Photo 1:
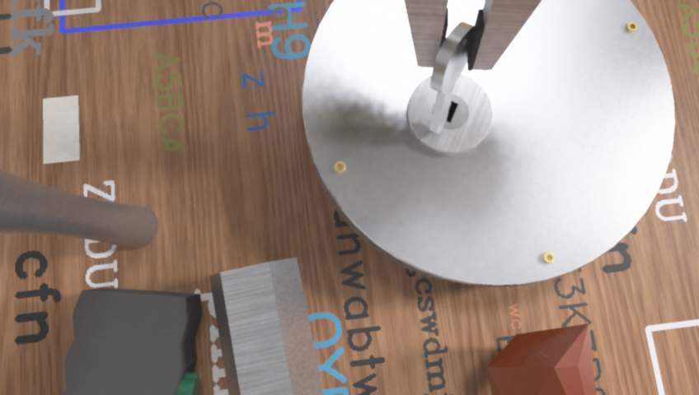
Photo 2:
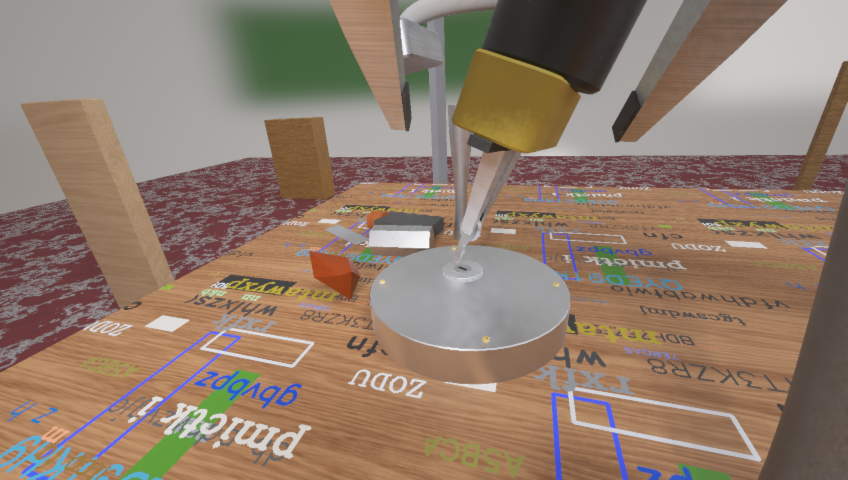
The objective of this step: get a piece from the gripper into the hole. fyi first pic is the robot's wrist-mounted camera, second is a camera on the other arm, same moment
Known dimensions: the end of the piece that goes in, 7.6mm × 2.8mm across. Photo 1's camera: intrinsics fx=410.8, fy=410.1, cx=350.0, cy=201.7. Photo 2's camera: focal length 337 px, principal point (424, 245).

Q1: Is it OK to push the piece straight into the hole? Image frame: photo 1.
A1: Not yet. Swing the piece's rear end 3.4 degrees to the right and 21.0 degrees toward the bottom of the picture, pivoting on its tip. Twist it 11.8 degrees anticlockwise, as seen from its rear end. Move the piece 5 mm to the right and 8 mm toward the top of the picture. Then guide it straight in.
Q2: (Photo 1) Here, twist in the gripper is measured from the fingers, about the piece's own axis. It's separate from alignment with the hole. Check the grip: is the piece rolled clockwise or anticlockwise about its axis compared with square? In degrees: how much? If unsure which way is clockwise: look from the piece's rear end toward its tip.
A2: 28.9 degrees clockwise
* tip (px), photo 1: (437, 129)
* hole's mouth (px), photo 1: (450, 111)
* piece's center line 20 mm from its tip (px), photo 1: (446, 89)
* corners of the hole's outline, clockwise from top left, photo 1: (450, 100), (458, 103), (450, 123), (442, 119)
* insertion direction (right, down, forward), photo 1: [-0.02, 0.15, 0.99]
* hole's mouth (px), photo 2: (462, 268)
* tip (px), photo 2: (455, 262)
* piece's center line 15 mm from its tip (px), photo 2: (462, 246)
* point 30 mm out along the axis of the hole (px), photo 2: (462, 232)
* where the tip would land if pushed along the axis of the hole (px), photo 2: (455, 264)
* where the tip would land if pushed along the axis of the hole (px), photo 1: (436, 131)
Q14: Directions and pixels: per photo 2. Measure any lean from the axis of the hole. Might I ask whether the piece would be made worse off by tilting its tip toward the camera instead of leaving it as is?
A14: No
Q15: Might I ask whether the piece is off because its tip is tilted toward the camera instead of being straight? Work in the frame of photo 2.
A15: No
